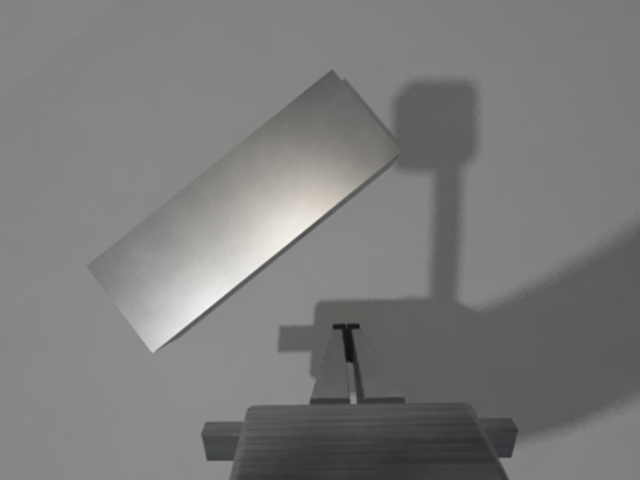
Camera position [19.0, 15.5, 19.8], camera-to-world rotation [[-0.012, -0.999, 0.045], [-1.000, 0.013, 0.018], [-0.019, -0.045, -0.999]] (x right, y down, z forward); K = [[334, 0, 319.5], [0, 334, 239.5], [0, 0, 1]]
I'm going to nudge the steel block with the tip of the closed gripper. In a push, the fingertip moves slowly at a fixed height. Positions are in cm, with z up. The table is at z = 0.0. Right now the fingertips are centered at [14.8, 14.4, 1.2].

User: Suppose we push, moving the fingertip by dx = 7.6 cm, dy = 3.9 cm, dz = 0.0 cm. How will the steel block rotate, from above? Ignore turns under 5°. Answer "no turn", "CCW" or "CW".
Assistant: CCW

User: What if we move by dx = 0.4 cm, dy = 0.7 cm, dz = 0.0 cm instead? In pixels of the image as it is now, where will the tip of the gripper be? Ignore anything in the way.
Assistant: [333, 323]
